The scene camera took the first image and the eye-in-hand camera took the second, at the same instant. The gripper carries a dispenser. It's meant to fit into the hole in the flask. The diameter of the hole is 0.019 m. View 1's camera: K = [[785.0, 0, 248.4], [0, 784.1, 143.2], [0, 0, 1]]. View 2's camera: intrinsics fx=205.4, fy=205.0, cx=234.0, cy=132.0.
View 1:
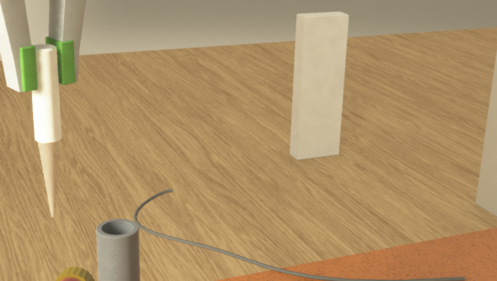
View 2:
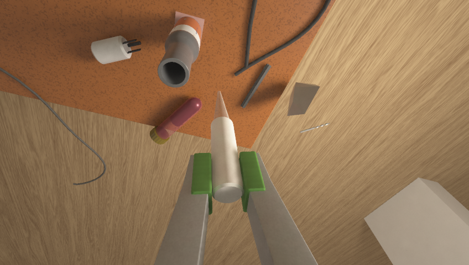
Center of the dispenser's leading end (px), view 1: [53, 216]
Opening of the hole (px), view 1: [117, 227]
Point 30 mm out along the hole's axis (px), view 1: [116, 180]
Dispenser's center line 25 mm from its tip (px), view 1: [50, 175]
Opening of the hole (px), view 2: [173, 73]
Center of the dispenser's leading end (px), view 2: [219, 91]
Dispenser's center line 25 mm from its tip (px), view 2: [220, 108]
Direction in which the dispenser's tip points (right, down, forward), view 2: [-0.10, -0.61, 0.79]
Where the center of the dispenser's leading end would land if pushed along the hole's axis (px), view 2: [218, 84]
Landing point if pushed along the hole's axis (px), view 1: [54, 239]
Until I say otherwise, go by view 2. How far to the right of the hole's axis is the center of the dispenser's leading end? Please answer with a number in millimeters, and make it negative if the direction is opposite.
37.1
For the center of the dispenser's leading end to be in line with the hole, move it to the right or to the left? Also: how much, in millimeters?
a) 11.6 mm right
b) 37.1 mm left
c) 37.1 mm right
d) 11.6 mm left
b
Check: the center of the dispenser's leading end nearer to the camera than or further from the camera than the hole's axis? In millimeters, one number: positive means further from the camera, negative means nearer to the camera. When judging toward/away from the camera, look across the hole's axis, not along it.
3.0
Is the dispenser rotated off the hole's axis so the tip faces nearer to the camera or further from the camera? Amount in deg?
0°
